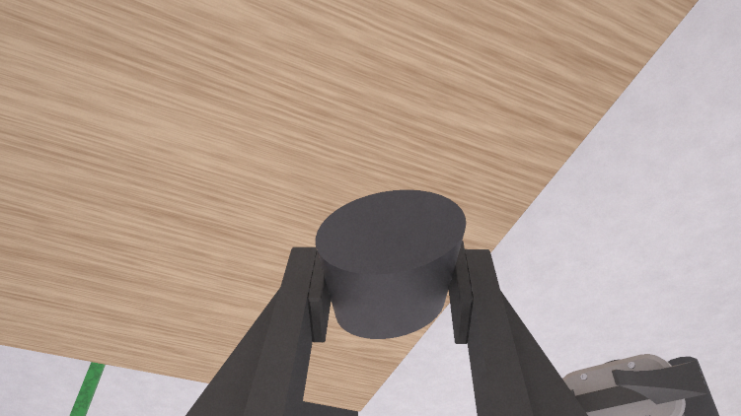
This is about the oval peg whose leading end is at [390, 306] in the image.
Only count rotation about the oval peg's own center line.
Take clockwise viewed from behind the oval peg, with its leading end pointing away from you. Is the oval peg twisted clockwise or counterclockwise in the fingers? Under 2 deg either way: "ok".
counterclockwise
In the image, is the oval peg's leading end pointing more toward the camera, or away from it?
away
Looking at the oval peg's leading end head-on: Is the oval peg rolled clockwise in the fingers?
yes
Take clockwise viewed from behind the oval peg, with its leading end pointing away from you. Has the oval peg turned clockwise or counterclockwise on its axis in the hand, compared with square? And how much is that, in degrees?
counterclockwise, 13 deg
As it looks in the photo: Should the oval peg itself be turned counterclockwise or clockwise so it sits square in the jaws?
clockwise
